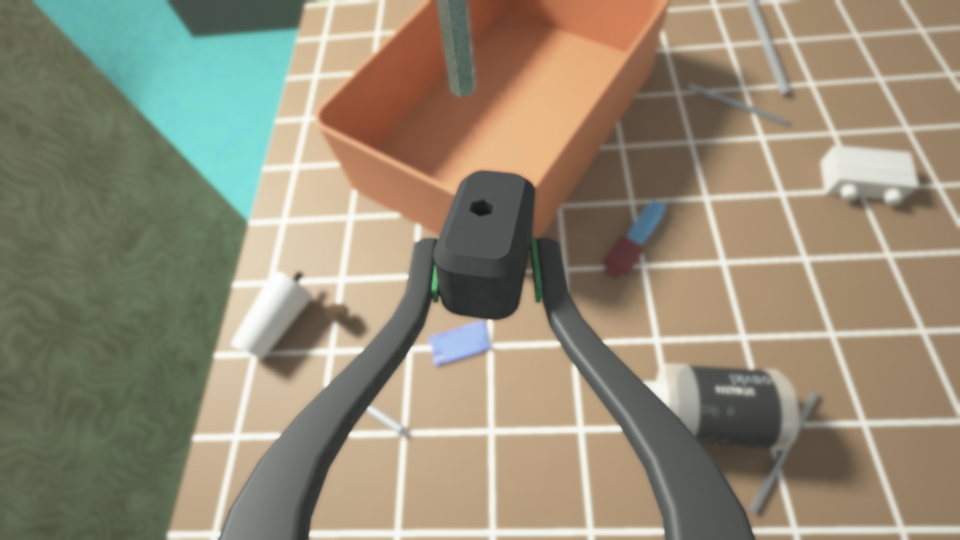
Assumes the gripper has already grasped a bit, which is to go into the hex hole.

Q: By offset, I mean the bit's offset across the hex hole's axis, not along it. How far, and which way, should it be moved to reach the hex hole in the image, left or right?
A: 2 mm right
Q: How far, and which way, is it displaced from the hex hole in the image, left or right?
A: 2 mm left
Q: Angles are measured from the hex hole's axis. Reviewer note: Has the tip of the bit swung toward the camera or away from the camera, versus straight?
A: The tip has swung 7° away from the camera.
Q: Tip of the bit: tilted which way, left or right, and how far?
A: 3° to the right
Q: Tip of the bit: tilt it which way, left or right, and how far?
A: 3° to the left
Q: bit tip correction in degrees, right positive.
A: -3
